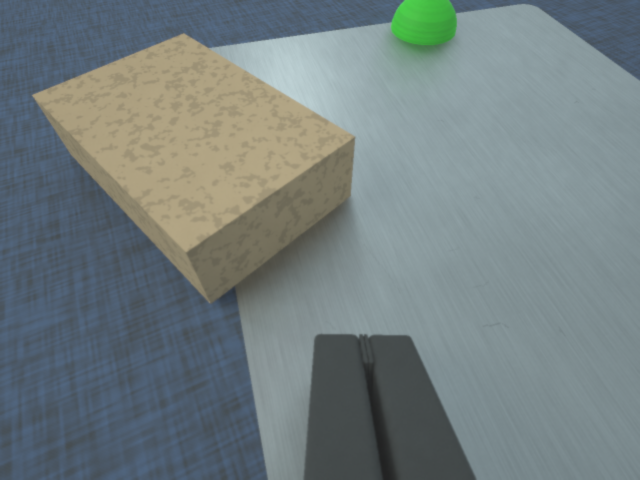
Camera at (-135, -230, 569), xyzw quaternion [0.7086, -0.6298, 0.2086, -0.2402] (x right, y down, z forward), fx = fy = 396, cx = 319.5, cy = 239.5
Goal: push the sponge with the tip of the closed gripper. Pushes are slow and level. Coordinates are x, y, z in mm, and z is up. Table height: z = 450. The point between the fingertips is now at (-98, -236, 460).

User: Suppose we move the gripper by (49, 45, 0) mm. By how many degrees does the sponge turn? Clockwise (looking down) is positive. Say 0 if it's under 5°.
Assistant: 0
